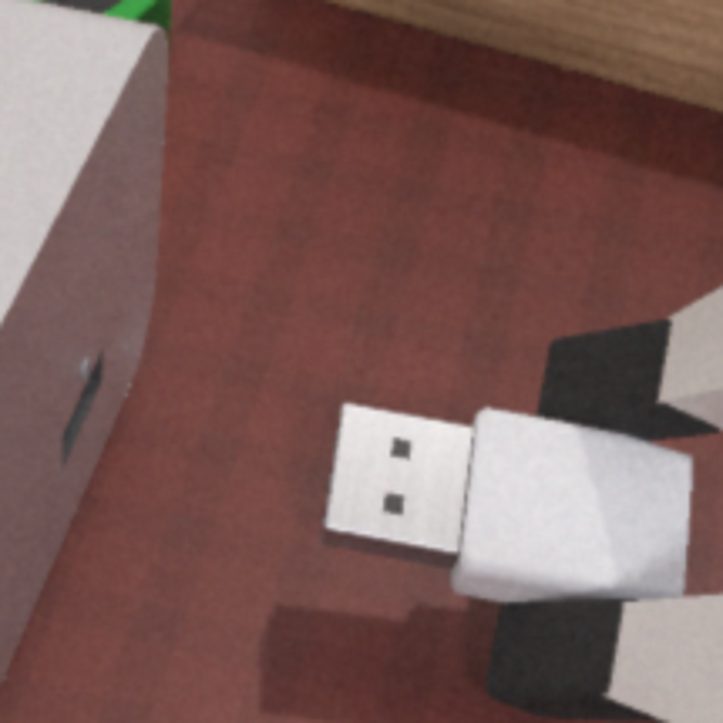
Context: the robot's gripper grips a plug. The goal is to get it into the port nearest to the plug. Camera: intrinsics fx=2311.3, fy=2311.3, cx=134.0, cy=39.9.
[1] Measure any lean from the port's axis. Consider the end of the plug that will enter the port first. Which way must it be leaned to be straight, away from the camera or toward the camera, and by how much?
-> Away from the camera, 7.5°
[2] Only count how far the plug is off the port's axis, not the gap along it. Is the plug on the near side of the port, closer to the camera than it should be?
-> Yes
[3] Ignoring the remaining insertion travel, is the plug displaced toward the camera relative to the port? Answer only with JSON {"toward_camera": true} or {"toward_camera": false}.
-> {"toward_camera": true}
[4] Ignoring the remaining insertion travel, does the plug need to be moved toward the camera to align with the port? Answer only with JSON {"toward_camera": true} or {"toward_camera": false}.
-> {"toward_camera": false}
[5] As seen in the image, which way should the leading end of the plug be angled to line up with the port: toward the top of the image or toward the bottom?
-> top
